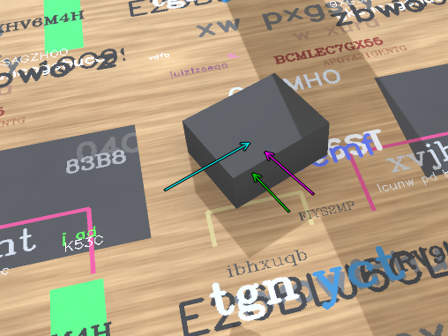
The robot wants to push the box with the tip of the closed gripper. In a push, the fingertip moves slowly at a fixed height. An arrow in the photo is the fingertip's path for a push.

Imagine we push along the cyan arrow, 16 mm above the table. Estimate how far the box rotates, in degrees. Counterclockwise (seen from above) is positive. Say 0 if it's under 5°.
0
